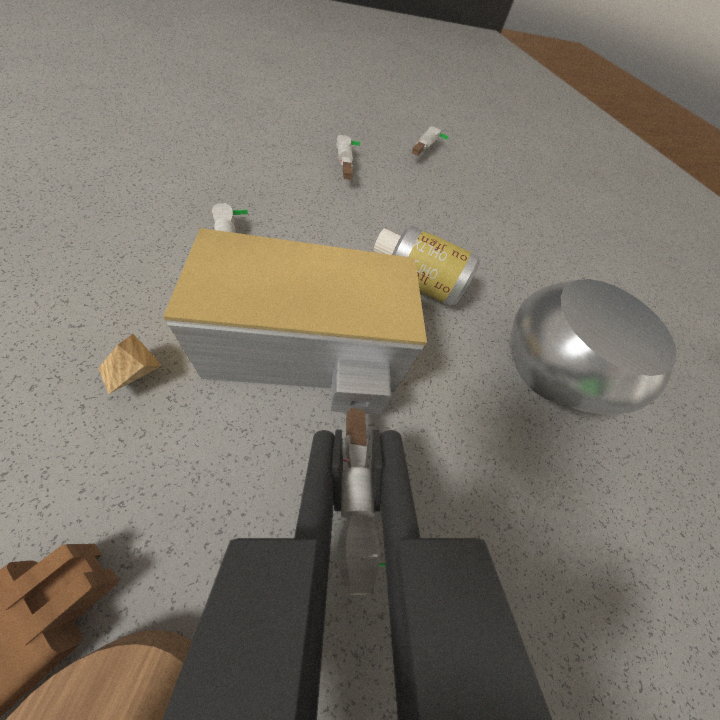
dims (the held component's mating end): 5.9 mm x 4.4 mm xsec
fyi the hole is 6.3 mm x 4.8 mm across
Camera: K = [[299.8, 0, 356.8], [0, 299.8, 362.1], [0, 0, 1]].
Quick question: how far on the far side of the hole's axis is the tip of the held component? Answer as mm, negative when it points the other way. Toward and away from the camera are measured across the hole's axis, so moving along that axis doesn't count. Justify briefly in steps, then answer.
Tip at (355, 411), hole at (359, 404)
Gap along the axis ≈ 2.8 mm
Pushed straight in, it lands at (355, 405)
Its miss has a component of 0.9 px farther from the camera
Scale that way ≈ 0.99 px/mm
Offset = 0.9 / 0.99 = 0.9 mm
=> 0.9
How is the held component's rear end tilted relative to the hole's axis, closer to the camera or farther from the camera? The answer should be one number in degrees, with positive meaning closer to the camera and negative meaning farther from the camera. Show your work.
If it were straight, the held component would be seen about 69° from end-on
It's seen about 59° from end-on
Its rear end leans 69 - 59 = 10° closer to the camera, so its tip points farther from the camera
=> 10
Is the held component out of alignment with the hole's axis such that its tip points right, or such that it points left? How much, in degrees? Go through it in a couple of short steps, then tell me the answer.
Tip at (355, 411)
50 mm back along its center line: (359, 568)
If it were straight, that would be at (355, 569)
The difference has a component of 3.9 px right
At about 3.47 px/mm, that's 3.9 / 3.47 = 1.1 mm
Its rear end leans asin(1.1 / 50) = 1° that way, so its tip points left
=> Left, 1 degree
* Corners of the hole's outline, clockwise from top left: (352, 401), (368, 402), (366, 406), (350, 405)
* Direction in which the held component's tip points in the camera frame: [-0.02, -0.76, 0.65]
